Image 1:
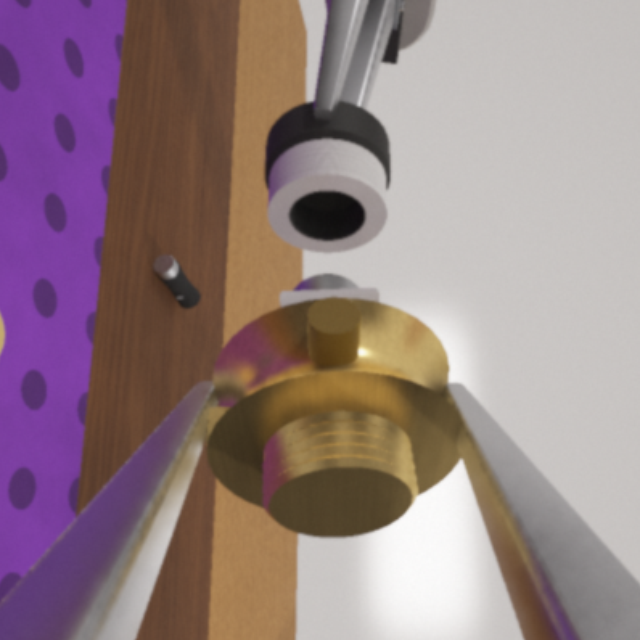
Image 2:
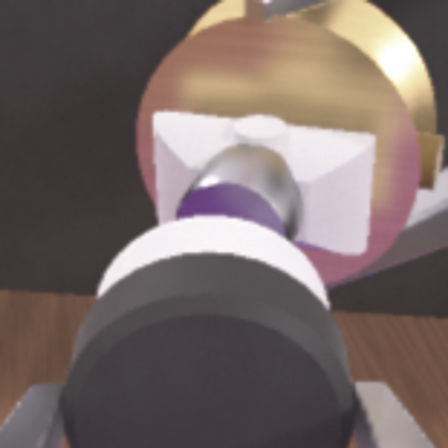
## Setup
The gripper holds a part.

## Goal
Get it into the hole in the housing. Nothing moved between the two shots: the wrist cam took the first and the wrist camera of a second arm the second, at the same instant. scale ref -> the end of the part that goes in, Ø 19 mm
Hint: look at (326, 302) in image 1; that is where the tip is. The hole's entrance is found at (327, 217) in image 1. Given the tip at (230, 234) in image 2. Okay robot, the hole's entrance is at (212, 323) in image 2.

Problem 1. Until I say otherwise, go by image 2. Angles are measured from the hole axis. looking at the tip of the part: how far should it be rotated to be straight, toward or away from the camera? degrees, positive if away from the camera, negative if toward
-4°

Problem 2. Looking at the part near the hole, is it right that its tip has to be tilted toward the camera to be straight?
Yes

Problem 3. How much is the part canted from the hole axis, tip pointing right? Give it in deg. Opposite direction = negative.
-16

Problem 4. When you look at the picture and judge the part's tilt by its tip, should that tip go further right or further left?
The tip should go further right.

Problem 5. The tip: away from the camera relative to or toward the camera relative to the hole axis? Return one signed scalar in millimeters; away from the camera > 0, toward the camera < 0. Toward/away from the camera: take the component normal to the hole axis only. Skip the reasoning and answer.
+0.2

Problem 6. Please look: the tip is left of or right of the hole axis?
right
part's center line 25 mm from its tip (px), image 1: (331, 379)
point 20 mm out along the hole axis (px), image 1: (327, 280)
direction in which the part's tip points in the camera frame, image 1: [-0.05, -0.77, 0.63]
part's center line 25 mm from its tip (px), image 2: (271, 166)
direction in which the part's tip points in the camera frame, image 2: [-0.29, 0.60, -0.74]
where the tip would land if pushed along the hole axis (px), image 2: (228, 324)
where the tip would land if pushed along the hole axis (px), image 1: (326, 211)

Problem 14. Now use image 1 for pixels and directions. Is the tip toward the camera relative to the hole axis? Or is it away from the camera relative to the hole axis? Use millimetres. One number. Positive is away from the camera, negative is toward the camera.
-2.3

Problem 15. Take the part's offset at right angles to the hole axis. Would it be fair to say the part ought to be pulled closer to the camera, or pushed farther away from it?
pushed
